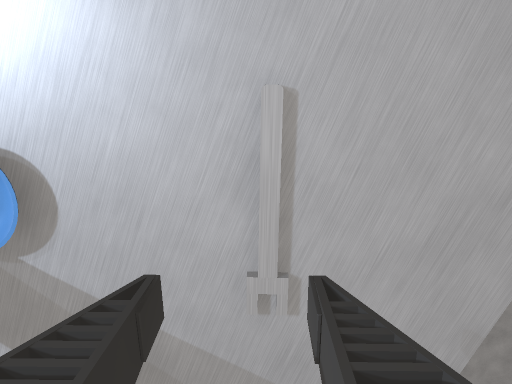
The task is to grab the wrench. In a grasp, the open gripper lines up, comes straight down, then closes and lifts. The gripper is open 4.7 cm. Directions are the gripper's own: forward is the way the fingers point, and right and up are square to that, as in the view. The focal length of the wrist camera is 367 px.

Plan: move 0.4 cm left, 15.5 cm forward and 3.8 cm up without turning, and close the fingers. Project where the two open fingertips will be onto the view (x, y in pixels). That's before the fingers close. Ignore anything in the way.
[212, 123] and [279, 122]

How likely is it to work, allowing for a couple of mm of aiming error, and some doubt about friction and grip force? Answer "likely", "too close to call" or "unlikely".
too close to call
